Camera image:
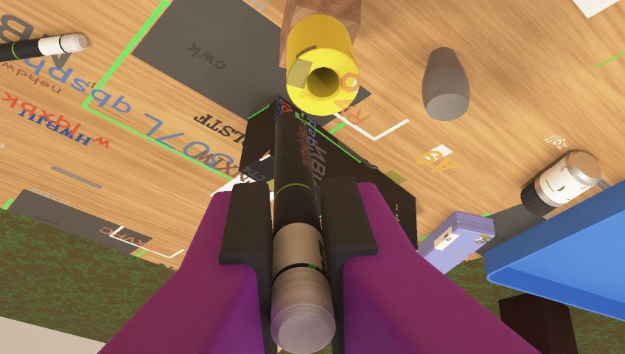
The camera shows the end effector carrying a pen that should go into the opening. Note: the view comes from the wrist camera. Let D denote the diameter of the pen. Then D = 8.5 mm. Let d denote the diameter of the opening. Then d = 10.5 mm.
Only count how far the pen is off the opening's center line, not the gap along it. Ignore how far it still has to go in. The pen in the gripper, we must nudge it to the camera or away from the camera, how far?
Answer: To the camera, 4 mm.
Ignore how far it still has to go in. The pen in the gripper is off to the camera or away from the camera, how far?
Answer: Away from the camera, 4 mm.
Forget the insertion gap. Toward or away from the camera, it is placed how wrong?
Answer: Too far away from the camera
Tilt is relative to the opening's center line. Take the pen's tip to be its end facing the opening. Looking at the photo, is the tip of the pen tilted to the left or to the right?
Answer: To the left.
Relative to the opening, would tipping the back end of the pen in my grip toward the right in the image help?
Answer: No
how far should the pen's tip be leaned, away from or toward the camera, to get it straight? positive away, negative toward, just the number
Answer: -12°
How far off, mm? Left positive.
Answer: 11 mm
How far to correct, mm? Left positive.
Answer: -11 mm
